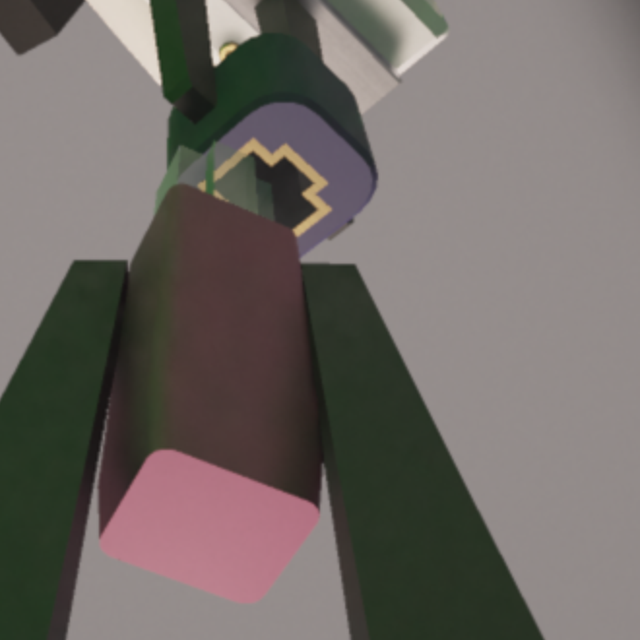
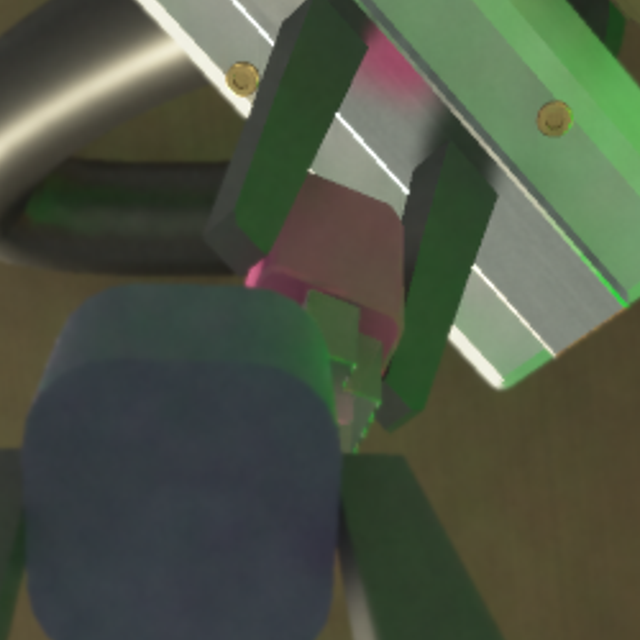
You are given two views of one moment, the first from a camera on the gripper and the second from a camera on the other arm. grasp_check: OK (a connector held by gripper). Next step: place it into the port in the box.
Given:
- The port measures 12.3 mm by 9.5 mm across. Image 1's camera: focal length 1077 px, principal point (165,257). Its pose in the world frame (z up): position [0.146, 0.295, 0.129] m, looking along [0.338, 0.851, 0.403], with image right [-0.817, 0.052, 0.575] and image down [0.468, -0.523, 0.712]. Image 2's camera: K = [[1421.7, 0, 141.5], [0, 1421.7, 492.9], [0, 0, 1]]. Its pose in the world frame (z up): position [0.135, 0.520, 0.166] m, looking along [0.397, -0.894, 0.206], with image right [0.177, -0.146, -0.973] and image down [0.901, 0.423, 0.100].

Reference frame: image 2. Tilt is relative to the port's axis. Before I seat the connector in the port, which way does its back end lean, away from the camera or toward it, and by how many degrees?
Toward the camera, by 2 degrees.
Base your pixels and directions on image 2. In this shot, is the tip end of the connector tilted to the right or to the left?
It's tilted to the left.
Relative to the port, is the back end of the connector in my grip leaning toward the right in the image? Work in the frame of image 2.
Yes
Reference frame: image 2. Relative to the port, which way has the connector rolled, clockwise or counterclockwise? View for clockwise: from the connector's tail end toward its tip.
counterclockwise
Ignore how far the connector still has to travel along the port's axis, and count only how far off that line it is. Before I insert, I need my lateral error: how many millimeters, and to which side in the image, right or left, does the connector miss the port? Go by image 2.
9.4 mm, right
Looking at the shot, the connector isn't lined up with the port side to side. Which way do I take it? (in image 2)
Left
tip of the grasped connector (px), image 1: (213,187)
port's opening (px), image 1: (265,197)
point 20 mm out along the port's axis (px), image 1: (277,293)
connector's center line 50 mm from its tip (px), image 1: (208,480)
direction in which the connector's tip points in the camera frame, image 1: [0.05, -0.50, 0.86]
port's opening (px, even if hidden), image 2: (189,439)
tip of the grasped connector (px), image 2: (302,409)
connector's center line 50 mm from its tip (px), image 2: (327,243)
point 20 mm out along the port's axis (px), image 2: (198,358)
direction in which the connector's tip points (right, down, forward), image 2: [-0.16, 0.44, -0.88]
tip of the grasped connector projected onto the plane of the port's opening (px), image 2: (305,445)
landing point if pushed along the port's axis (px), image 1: (211,152)
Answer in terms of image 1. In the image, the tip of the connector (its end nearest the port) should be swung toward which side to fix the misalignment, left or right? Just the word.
left
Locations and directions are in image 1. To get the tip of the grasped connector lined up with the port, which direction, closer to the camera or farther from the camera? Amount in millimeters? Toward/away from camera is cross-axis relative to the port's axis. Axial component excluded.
farther, 7.2 mm
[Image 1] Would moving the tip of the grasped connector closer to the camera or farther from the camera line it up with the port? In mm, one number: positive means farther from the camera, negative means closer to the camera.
7.2
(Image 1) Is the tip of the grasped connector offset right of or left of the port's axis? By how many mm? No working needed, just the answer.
left, 6.1 mm
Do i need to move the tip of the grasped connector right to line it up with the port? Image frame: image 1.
yes
